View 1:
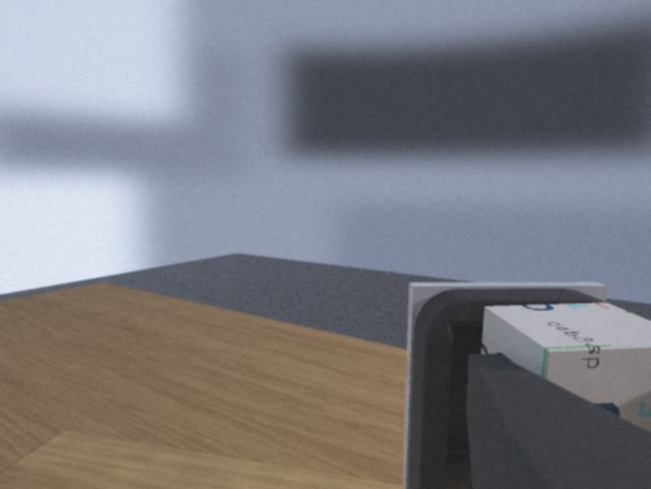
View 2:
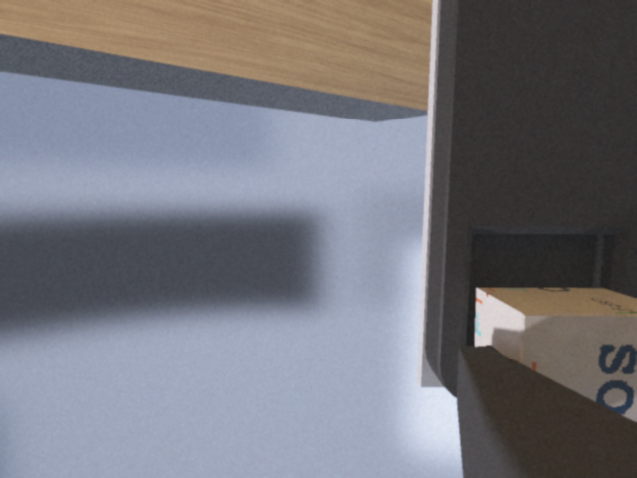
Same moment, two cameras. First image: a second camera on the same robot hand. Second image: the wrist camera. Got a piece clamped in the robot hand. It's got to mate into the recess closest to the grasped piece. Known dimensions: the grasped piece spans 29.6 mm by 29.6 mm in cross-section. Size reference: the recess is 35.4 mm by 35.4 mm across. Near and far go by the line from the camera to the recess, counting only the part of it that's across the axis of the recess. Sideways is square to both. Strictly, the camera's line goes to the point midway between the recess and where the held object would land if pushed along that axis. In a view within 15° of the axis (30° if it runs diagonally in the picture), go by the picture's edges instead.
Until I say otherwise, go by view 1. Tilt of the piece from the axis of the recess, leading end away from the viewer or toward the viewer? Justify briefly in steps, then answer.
Leading end at (539, 364)
10 mm back along its center line: (567, 386)
If it were straight, that would be at (565, 384)
The difference has a component of 3.3 px away from the viewer
At about 4.31 px/mm, that's 3.3 / 4.31 = 0.8 mm
Its rear end leans asin(0.8 / 10) = 5° that way, so its leading end points toward the viewer
So: toward

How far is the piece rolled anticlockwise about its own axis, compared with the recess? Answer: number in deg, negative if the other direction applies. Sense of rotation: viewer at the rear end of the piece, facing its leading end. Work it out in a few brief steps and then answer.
Across its leading end, its midline runs from (533, 420) to (545, 305)
Matched to the recess, that would run from (533, 420) to (546, 305)
So it's rolled about 0°
So: 0

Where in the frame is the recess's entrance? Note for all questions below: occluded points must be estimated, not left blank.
(524, 399)

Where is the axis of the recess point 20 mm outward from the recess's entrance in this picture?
(576, 449)

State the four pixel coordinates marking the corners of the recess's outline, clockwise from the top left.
(456, 328), (602, 328), (588, 465), (449, 468)

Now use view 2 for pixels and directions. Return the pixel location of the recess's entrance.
(543, 308)

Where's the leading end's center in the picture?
(535, 348)

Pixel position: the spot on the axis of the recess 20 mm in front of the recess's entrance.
(602, 338)

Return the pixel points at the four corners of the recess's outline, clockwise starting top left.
(475, 234), (621, 235), (606, 376), (467, 378)

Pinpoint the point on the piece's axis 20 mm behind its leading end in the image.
(588, 384)

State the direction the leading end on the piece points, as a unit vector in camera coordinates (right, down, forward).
[0.01, -0.08, 1.00]

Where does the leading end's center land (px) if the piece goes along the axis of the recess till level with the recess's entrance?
(532, 345)

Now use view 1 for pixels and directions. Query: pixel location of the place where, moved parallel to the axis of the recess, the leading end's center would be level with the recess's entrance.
(535, 361)

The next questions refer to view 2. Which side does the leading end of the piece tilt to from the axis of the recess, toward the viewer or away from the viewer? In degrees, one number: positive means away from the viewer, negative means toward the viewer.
4

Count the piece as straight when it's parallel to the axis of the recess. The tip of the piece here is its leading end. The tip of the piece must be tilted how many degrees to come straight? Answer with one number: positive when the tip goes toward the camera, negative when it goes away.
+4°
